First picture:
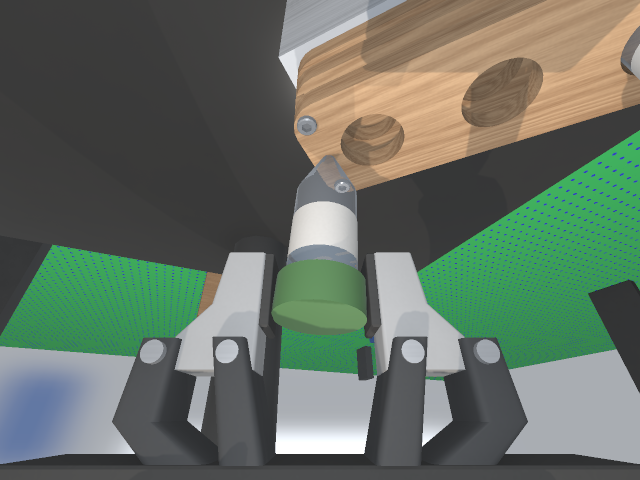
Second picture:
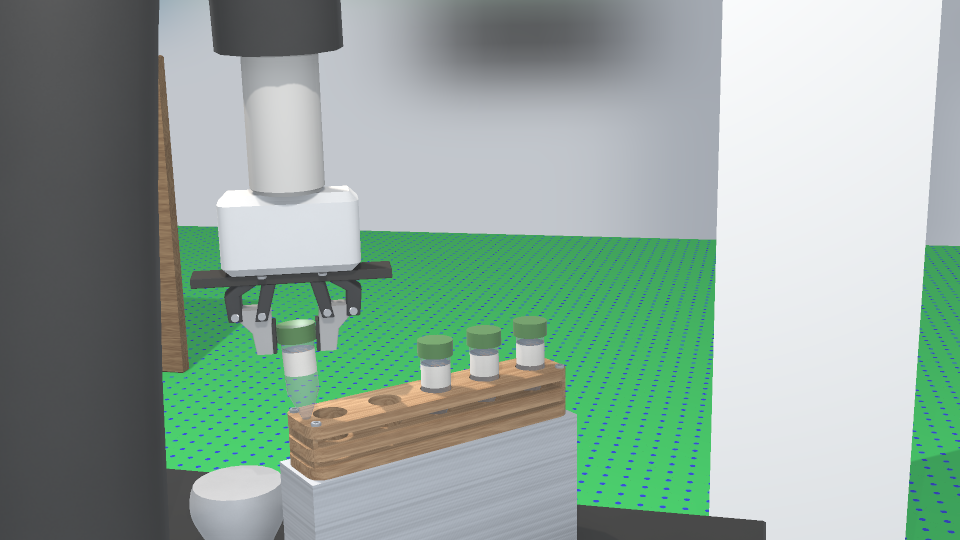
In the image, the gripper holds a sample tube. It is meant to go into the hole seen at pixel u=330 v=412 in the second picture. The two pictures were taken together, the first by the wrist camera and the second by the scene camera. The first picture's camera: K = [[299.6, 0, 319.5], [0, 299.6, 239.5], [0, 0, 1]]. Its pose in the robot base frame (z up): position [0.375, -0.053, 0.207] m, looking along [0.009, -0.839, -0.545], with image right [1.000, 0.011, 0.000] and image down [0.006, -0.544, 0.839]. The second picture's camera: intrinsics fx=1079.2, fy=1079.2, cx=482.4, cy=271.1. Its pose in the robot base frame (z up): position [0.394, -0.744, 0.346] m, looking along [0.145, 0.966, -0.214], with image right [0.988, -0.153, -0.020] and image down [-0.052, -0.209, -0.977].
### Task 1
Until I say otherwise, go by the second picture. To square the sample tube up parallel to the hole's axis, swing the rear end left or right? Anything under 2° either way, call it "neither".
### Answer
Right

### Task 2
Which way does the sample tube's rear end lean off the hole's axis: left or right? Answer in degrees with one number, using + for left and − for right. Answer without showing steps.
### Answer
3

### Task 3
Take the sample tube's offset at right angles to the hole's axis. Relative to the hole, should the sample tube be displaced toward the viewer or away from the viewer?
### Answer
Away from the viewer

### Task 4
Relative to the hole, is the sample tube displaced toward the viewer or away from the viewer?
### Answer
Toward the viewer

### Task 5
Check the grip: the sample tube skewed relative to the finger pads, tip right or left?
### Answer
Right

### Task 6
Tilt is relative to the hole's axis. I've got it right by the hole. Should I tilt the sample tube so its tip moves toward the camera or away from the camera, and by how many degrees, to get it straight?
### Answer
Tip away from the camera, 3°

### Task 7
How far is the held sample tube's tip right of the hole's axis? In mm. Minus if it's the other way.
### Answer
-14.1
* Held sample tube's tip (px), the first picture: (328, 160)
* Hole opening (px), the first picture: (372, 142)
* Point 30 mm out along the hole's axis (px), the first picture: (382, 214)
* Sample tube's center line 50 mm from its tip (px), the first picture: (320, 290)
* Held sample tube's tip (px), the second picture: (306, 418)
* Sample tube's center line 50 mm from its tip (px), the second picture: (296, 336)
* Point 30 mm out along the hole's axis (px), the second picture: (327, 365)
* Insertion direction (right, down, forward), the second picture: [0.02, 0.98, 0.21]
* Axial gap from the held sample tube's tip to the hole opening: 0.3 mm
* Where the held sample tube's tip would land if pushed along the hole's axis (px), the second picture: (306, 418)
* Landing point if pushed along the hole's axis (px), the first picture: (328, 159)

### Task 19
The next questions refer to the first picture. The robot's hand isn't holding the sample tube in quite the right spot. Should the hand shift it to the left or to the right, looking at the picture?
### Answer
It should shift it to the right.

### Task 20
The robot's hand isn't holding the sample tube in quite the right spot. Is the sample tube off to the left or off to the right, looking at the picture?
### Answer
It's off to the left.
